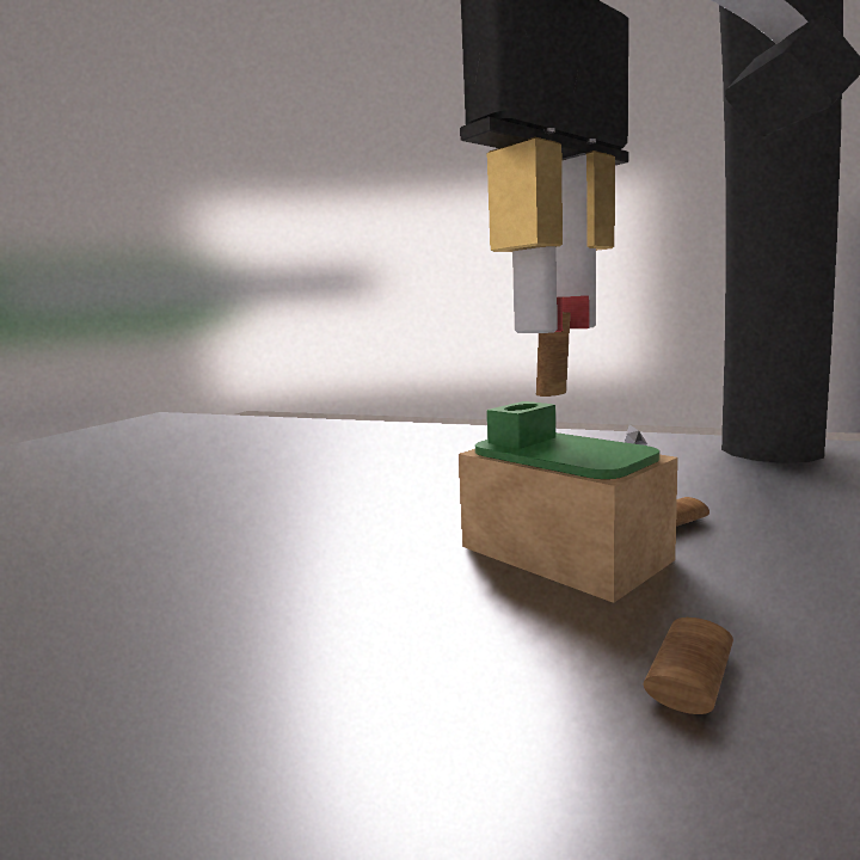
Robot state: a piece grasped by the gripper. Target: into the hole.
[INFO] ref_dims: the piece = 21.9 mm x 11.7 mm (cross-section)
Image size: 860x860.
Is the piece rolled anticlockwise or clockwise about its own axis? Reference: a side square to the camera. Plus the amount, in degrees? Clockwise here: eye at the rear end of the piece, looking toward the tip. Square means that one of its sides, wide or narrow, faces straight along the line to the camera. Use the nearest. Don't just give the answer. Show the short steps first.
Across its tip, its midline runs from (542, 391) to (560, 394)
Square to the camera, that would run from (540, 392) to (562, 393)
So it's rolled about 36° clockwise
=> Clockwise, 36°
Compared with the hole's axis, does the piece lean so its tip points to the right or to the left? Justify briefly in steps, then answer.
Tip at (551, 393)
30 mm back along its center line: (553, 337)
If it were straight, that would be at (550, 336)
The difference has a component of 3.4 px to the right
At about 1.95 px/mm, that's 3.4 / 1.95 = 1.7 mm
Its rear end leans asin(1.7 / 30) = 3° that way, so its tip points to the left
=> Left
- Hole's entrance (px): (521, 407)
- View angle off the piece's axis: 79°
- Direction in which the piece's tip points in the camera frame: [0.00, 0.97, 0.23]
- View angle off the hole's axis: 80°
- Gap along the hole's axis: 8.2 mm
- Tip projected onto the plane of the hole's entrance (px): (551, 408)
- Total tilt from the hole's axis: 4°
